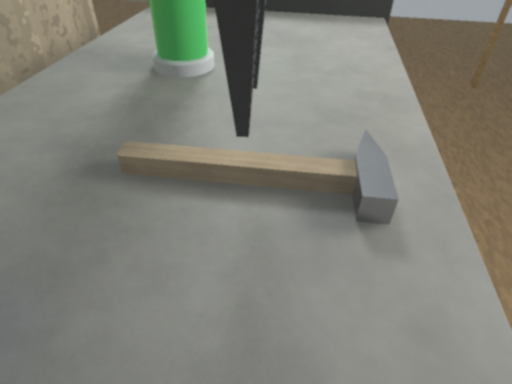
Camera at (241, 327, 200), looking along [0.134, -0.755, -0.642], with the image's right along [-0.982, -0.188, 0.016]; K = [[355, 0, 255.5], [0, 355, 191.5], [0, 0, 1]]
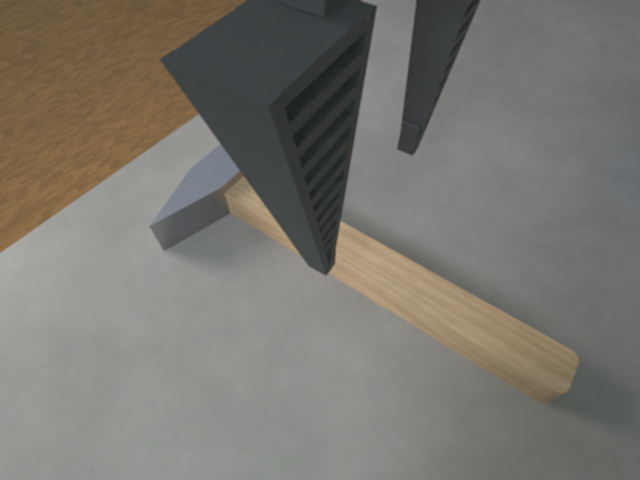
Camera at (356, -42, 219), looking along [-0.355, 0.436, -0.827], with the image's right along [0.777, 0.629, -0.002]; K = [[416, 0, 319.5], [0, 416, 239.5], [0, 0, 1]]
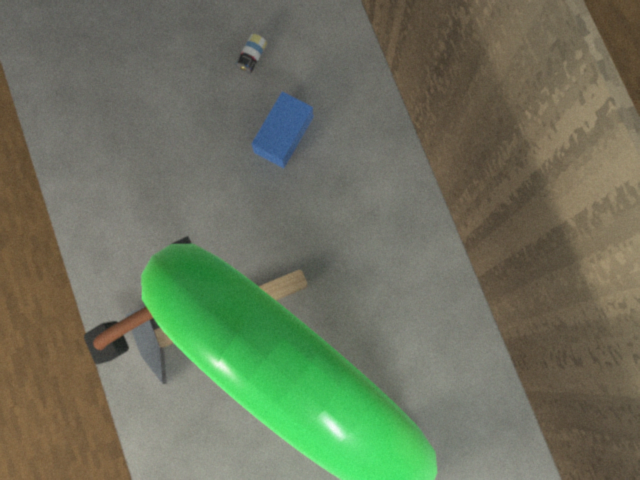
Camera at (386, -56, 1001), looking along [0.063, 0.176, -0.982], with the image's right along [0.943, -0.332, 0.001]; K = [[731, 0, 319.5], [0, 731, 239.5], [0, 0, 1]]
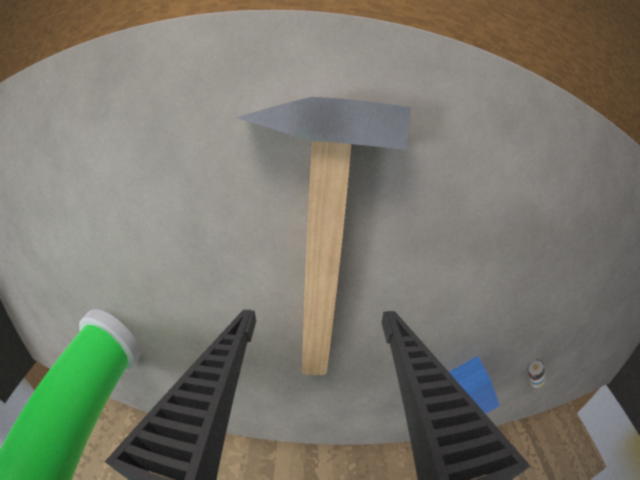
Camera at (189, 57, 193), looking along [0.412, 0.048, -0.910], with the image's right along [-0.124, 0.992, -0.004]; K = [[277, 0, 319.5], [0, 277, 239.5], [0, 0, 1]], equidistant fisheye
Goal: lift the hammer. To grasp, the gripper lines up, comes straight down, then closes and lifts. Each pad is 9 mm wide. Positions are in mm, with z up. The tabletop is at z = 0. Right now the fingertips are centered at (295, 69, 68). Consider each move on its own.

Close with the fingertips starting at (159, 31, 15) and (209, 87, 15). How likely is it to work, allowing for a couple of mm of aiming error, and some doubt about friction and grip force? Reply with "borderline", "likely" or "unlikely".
borderline

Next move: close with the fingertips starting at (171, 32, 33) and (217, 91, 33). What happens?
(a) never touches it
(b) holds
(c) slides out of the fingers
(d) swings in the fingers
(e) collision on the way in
a

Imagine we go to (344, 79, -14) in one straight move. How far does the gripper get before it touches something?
About 80 mm

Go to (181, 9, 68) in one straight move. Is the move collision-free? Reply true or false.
true

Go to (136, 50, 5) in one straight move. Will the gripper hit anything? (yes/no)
yes
